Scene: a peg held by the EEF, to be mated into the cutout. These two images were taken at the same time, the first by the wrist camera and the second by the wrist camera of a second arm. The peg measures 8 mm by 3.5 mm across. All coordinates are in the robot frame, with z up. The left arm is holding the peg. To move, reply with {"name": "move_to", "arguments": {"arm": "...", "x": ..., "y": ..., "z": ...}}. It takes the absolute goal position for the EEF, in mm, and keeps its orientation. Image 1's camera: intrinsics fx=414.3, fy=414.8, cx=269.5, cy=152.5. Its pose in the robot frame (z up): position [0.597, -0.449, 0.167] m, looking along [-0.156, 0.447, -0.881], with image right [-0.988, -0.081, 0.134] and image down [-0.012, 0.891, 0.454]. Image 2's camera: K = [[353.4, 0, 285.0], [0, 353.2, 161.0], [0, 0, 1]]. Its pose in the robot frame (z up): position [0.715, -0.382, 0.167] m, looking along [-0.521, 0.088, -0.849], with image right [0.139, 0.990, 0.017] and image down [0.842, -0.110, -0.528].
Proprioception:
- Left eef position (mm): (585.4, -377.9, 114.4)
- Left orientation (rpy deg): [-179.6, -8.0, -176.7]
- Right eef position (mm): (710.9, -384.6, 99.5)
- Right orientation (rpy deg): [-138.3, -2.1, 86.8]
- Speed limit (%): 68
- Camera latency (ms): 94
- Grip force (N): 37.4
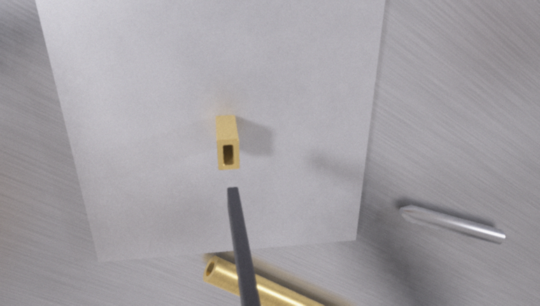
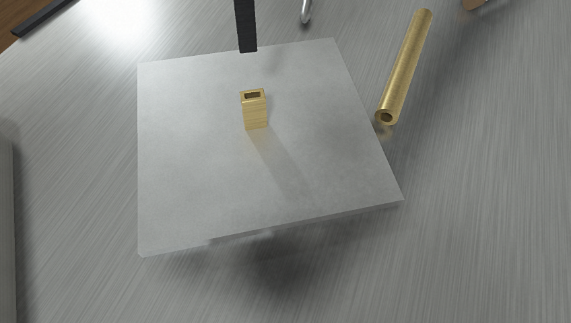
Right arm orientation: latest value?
[-138.3, -2.1, 86.8]
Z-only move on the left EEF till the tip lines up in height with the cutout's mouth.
{"name": "move_to", "arguments": {"arm": "left", "x": 585.4, "y": -377.9, "z": 85.8}}
